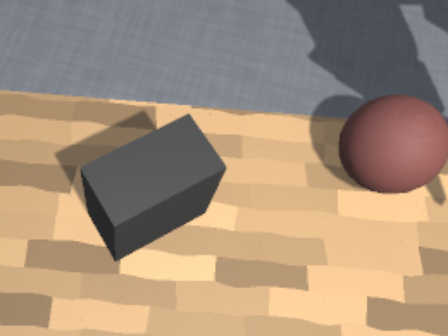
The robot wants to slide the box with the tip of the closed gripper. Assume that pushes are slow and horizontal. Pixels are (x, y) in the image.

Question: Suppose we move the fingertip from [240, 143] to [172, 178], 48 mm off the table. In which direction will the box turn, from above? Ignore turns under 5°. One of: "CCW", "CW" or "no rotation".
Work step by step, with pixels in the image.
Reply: In the image, it goes mostly left.
The center of mass is at [149, 192]. Projected to the push's height, it's at [150, 186].
The push's line passes through the center of mass.
Pushing left, through the center of mass, slides it with almost no turn.
Answer: no rotation
